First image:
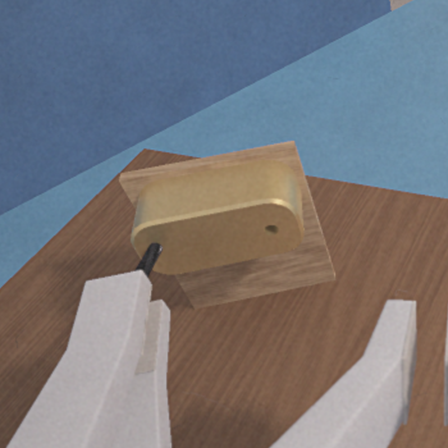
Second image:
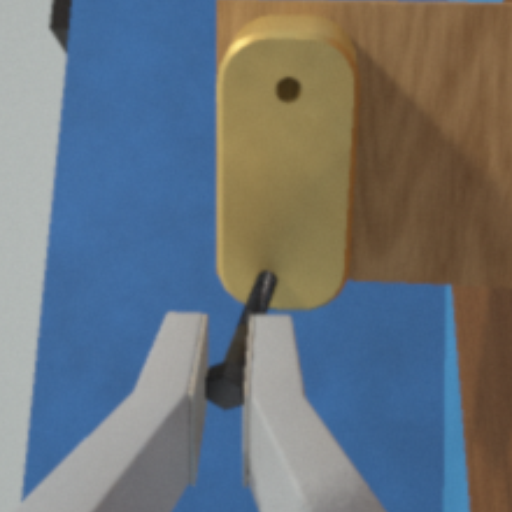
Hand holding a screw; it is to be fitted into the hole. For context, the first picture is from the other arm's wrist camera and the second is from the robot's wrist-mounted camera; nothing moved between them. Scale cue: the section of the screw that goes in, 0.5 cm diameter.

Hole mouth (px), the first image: [271, 230]
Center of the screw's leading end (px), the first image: [156, 247]
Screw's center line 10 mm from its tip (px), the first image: [146, 264]
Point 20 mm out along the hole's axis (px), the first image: [272, 267]
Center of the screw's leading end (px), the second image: [267, 279]
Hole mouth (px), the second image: [288, 90]
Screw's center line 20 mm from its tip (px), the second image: [246, 334]
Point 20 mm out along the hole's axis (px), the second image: [284, 114]
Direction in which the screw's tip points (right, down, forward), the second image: [0.24, -0.51, 0.82]
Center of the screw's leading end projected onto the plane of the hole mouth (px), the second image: [267, 277]
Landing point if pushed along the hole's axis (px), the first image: [156, 245]
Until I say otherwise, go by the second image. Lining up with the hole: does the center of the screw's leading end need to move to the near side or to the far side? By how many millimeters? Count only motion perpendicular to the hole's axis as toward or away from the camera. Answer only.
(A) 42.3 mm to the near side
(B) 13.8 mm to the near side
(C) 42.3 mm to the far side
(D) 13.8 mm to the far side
A
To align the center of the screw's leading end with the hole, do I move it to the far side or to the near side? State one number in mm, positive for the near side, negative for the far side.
42.3
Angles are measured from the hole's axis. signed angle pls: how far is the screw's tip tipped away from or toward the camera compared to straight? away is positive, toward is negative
-11°
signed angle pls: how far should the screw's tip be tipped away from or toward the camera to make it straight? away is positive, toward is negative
+11°
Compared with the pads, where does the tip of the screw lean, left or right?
Right
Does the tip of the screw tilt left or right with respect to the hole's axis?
Right
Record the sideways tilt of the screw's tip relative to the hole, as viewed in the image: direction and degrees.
Right, 7°
